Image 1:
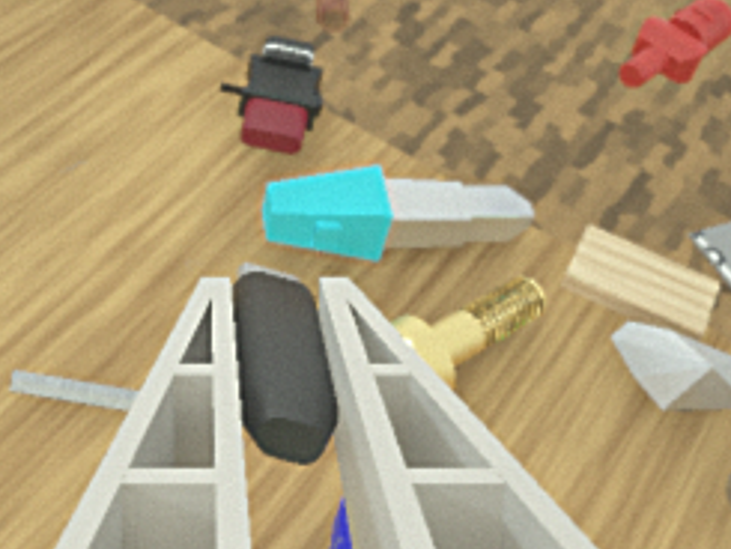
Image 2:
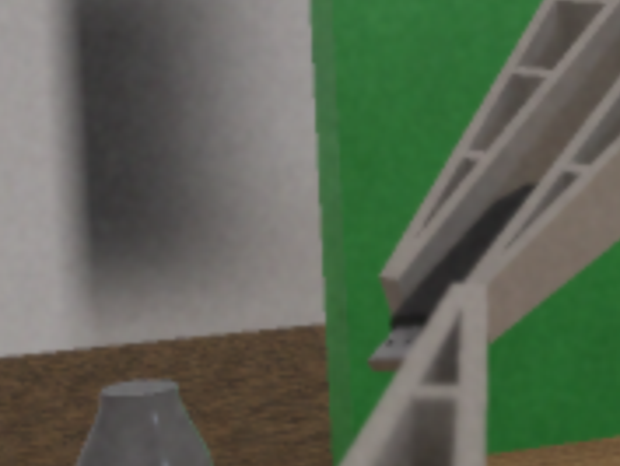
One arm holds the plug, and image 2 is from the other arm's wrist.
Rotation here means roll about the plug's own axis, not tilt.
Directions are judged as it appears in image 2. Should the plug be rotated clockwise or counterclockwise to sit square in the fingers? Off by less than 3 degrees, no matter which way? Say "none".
Clockwise
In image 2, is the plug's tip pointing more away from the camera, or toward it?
Toward
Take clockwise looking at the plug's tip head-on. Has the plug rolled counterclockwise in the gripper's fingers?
Yes
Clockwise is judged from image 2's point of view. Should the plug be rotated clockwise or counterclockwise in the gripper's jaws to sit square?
Clockwise
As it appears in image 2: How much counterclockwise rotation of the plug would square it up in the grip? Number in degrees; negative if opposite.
-17
